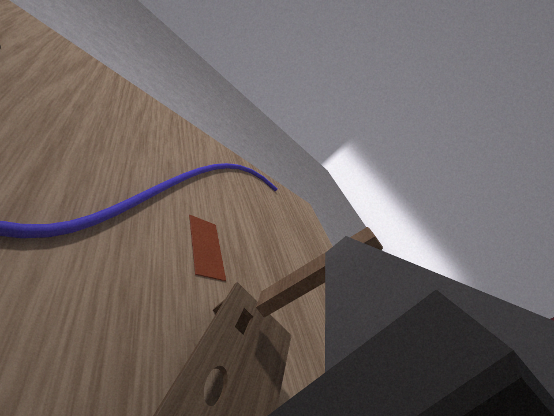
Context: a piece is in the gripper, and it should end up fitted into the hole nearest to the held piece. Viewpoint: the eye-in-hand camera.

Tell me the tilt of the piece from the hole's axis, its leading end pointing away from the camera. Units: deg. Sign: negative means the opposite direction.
-9
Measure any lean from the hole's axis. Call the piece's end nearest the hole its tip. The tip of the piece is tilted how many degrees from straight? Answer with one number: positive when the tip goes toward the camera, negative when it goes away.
+9°
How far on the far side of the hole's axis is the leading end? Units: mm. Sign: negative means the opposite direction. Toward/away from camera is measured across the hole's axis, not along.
2.6
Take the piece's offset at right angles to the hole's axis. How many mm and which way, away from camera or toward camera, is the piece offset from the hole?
2.6 mm away from the camera.
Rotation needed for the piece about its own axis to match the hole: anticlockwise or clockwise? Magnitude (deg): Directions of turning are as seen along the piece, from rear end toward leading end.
0°
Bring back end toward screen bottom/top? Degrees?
Toward screen top, 5°
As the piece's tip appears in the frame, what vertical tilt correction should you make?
Tip tilted down
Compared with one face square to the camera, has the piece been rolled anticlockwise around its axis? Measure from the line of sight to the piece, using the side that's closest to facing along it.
Yes
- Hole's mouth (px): x=244, y=321
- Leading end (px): x=261, y=304
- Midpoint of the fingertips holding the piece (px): x=343, y=253
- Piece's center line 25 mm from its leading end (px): x=297, y=283
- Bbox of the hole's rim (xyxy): [234, 307, 253, 336]
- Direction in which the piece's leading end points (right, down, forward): [-0.80, 0.55, 0.23]
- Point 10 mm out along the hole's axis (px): x=256, y=313
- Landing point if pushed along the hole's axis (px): x=245, y=316
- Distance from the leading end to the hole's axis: 3.4 mm
